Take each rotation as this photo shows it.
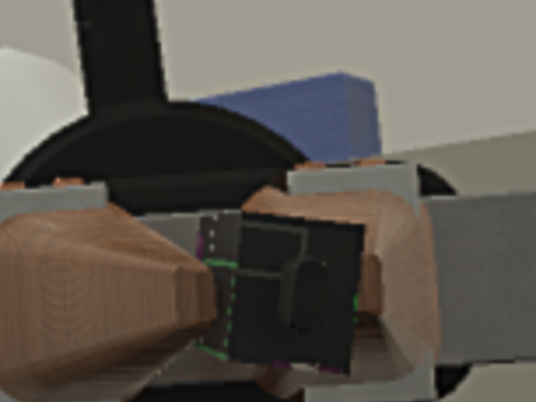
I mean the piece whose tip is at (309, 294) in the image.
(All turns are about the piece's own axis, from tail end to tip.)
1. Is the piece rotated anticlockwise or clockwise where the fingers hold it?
clockwise
